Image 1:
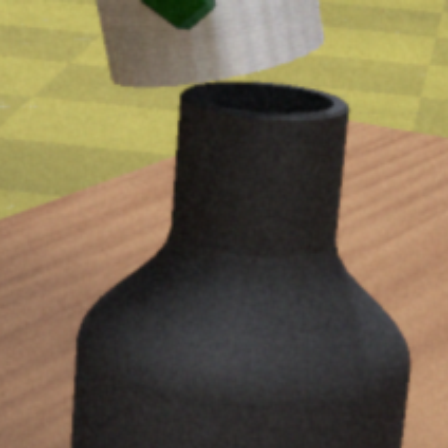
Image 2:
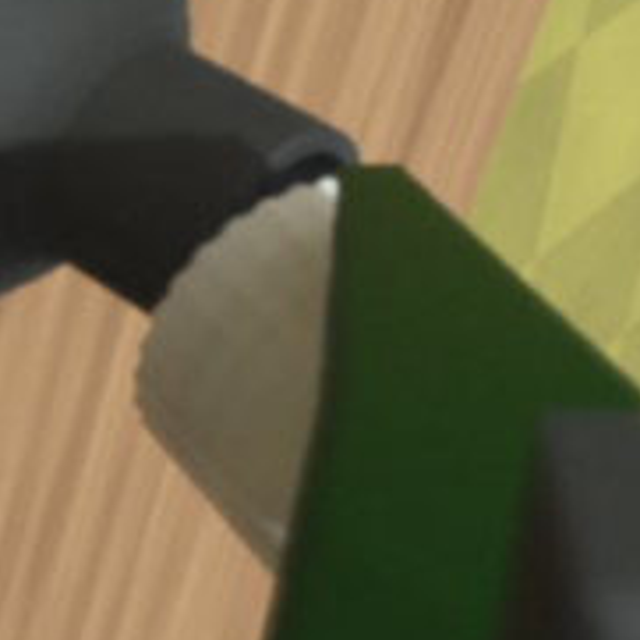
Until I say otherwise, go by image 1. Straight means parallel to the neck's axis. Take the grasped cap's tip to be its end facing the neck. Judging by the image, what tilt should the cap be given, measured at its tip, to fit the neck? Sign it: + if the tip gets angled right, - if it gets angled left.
-14°

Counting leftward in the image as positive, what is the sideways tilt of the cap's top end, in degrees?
14°

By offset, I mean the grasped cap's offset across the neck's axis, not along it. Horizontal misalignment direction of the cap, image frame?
left
